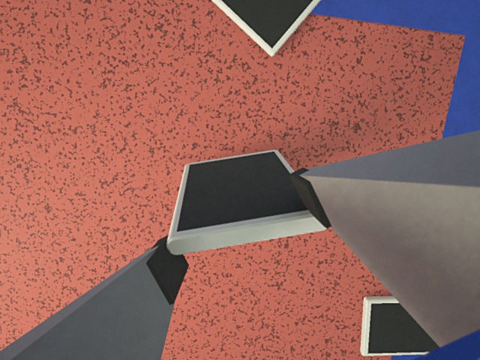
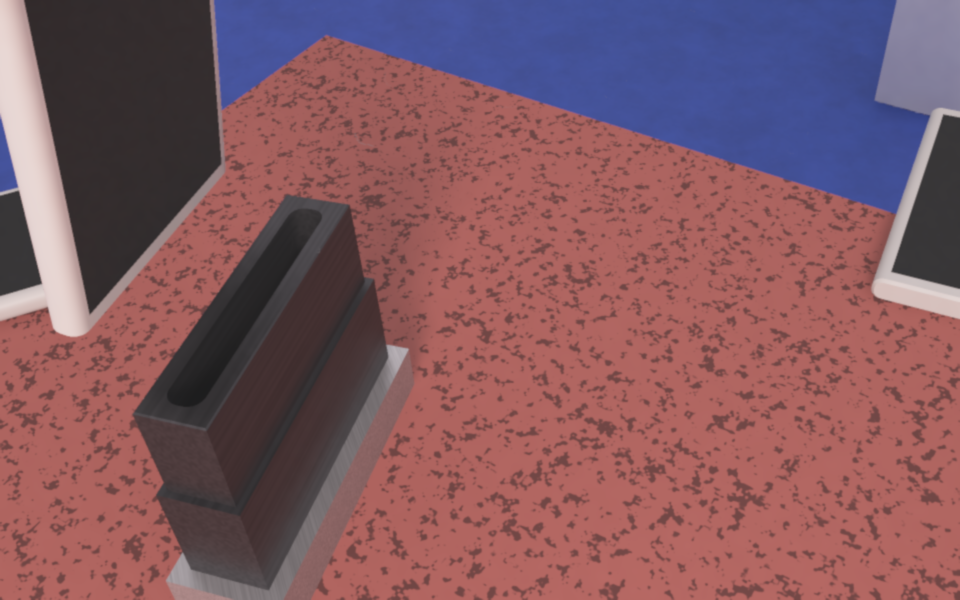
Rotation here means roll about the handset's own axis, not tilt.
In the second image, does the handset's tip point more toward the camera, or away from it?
Away
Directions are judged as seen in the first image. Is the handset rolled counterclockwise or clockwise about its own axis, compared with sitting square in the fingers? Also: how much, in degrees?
Clockwise, 18°
